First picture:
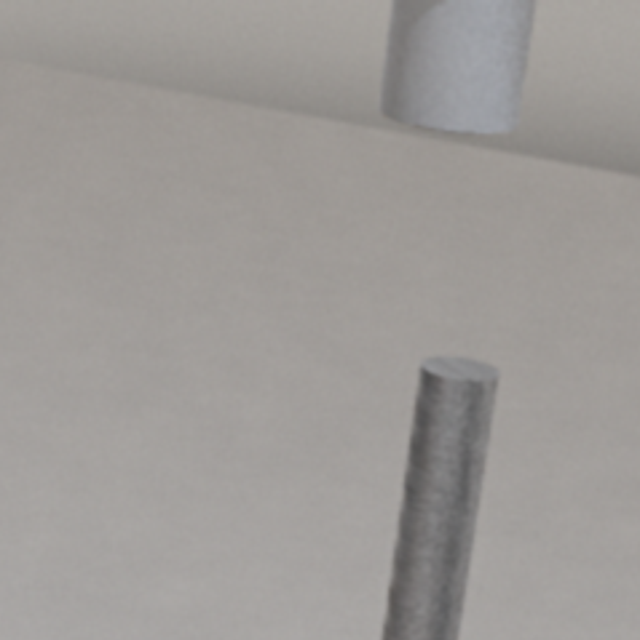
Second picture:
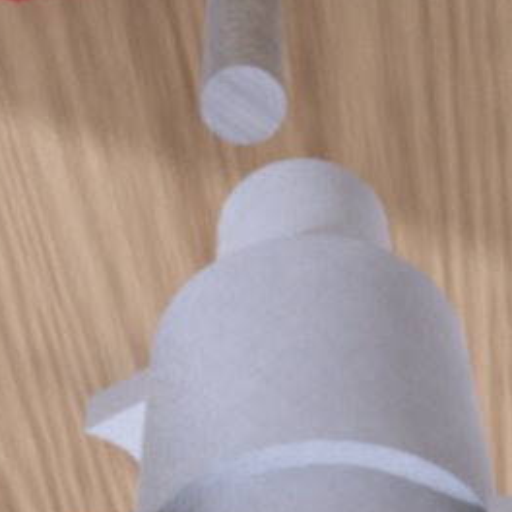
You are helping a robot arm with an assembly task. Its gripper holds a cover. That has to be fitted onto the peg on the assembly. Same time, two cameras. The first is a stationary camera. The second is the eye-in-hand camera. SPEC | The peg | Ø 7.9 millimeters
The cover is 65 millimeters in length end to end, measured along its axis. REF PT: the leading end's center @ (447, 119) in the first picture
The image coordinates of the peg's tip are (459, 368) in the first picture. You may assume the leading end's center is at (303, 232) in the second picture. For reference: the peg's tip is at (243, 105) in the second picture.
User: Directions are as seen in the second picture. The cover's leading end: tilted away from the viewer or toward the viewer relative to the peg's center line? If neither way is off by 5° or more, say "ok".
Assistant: ok
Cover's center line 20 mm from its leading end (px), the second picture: (310, 378)

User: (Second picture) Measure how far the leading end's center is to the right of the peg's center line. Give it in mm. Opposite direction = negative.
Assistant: 4.9

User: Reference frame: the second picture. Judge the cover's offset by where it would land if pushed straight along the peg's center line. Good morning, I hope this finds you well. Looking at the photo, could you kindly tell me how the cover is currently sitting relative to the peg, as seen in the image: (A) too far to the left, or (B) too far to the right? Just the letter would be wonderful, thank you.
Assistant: B
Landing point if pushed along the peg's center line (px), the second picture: (296, 104)
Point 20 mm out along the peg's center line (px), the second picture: (241, 211)
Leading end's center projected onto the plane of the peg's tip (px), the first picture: (414, 357)
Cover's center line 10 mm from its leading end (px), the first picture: (462, 12)
